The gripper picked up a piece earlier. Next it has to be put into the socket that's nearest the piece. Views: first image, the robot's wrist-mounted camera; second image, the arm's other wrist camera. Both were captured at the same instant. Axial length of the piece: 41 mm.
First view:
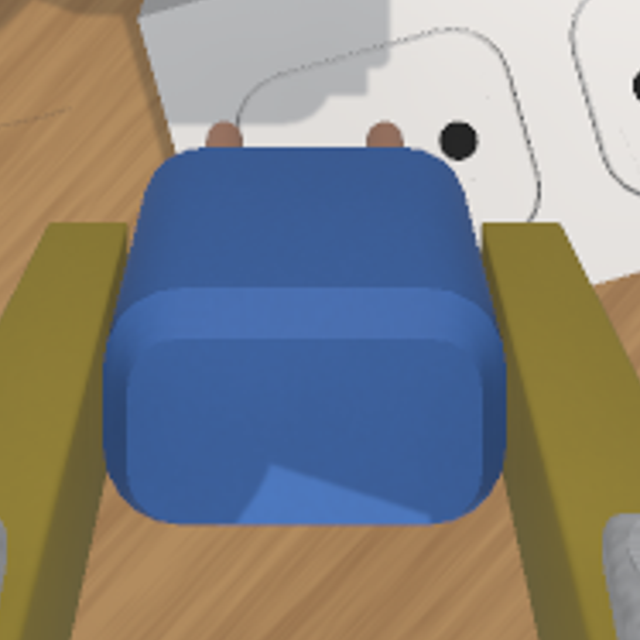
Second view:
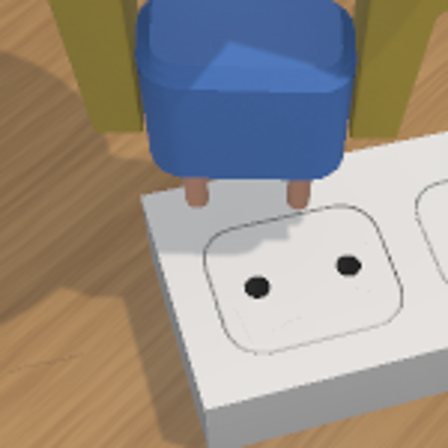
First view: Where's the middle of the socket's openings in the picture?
(388, 161)
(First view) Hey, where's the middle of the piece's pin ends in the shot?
(304, 137)
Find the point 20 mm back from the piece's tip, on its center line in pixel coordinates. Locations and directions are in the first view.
(304, 252)
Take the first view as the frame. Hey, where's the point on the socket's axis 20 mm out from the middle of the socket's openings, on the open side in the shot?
(403, 268)
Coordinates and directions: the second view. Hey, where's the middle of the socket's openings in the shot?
(303, 276)
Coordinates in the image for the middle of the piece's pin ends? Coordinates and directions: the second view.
(247, 201)
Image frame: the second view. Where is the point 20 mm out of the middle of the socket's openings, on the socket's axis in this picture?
(309, 214)
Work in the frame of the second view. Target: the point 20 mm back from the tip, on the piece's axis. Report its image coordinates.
(247, 126)
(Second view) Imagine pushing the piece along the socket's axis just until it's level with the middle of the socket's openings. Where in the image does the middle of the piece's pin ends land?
(248, 235)
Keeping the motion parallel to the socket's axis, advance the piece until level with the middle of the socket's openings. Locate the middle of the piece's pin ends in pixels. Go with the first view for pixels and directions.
(304, 88)
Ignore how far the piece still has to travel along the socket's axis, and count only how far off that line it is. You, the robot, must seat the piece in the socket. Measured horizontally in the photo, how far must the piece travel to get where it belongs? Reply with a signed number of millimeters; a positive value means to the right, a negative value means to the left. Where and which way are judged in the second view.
+11 mm
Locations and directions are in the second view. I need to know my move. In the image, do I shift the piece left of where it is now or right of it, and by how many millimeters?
Right of it, 11 mm
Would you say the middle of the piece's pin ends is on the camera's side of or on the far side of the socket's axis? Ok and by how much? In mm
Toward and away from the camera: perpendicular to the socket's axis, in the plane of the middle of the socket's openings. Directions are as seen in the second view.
9 mm to the far side
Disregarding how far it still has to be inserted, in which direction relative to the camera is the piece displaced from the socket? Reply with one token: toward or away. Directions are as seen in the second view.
away
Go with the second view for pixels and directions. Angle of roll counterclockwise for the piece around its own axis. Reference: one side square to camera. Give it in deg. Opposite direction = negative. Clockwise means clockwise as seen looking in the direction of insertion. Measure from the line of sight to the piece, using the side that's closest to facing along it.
0
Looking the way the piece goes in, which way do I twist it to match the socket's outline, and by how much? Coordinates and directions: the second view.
Counterclockwise, 16°
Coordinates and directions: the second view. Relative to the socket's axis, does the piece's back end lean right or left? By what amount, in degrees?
0 degrees
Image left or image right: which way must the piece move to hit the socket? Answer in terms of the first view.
Image right
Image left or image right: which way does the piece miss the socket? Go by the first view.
Image left
